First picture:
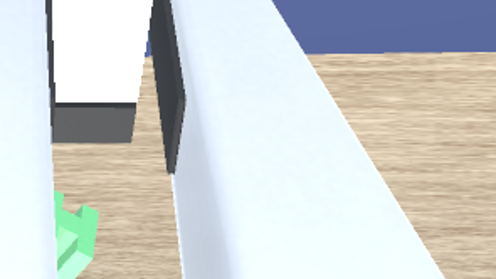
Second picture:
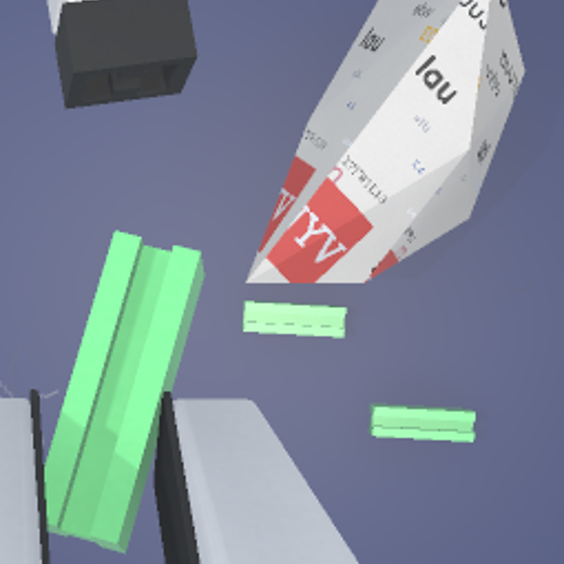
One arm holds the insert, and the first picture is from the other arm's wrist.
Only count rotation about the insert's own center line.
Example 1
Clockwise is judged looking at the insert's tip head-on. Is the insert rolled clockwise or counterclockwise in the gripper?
Clockwise
